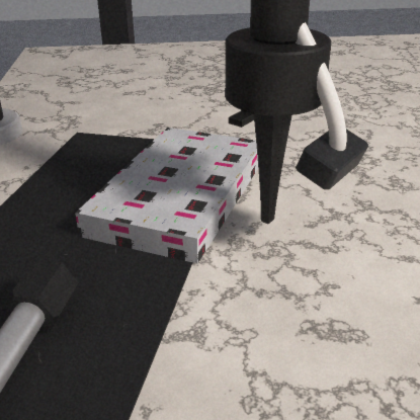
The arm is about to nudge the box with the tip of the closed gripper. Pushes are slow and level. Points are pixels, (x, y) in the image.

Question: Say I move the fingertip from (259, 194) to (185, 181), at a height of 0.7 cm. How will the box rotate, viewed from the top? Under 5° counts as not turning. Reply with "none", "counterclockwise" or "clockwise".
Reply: counterclockwise
